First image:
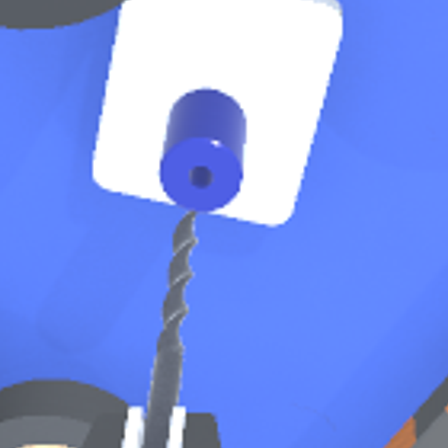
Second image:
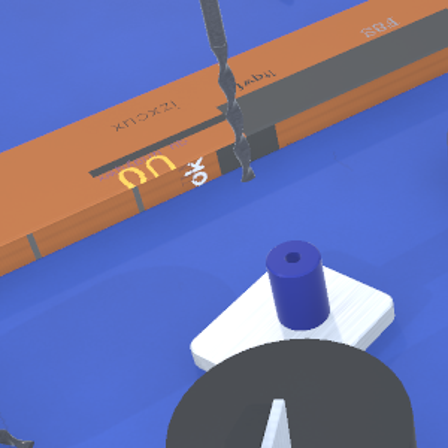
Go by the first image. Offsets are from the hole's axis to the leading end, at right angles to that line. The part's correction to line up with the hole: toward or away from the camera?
Away
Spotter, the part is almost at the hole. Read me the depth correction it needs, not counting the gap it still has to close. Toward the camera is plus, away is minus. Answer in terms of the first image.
-9 mm
